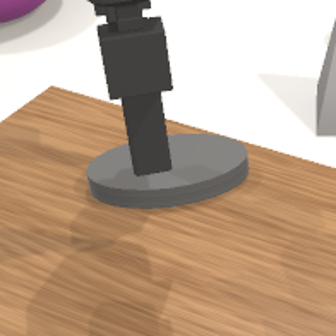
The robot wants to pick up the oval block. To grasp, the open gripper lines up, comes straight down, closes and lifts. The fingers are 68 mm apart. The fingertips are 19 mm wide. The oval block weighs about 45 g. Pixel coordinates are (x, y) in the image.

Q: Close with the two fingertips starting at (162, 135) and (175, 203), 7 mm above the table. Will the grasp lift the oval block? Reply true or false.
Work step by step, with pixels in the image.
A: Way in: clear.
The fingers overlap it by 7 mm from their tips.
Width at the pads: 52 mm
Once gripped, the pads press on it head-on.
Weight: about 45 g
Center of mass: (168, 170), 0 mm horizontally from the middle of where it's gripped
The pads can hold that.
Answer: true
